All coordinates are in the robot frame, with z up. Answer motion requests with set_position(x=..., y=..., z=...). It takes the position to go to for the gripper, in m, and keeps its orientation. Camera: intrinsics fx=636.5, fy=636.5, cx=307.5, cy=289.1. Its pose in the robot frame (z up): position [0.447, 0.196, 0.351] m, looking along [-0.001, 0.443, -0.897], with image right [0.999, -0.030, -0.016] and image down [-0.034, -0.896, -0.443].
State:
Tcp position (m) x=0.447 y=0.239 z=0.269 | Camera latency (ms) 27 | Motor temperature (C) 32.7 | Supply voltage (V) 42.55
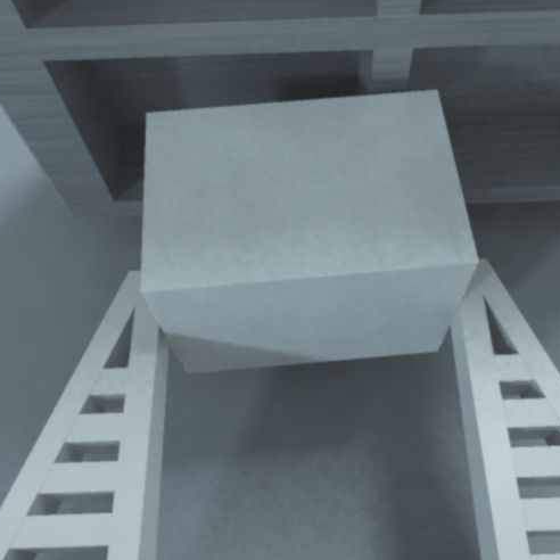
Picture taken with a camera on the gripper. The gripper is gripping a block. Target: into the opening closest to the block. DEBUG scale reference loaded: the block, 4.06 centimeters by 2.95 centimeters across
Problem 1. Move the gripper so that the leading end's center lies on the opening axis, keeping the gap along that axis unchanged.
set_position(x=0.436, y=0.239, z=0.274)
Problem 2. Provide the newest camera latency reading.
27 ms
